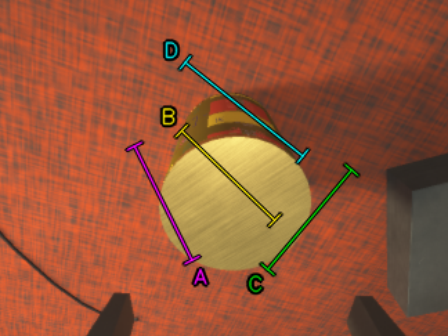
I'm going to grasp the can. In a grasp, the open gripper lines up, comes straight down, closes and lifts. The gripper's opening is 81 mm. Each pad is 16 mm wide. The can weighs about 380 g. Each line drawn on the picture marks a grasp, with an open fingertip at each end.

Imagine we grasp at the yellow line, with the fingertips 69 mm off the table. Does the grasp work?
Yes.
